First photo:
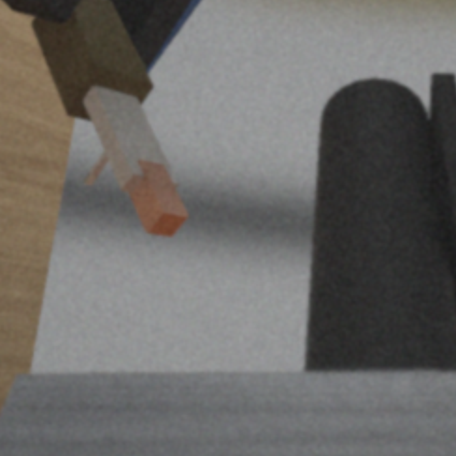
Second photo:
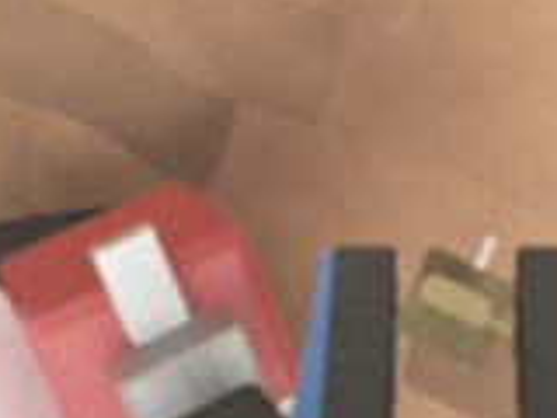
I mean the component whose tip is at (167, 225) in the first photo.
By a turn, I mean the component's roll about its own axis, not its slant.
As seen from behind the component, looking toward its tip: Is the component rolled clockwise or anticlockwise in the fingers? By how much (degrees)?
25° clockwise
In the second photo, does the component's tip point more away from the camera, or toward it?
away
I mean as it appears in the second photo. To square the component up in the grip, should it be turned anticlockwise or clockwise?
anticlockwise
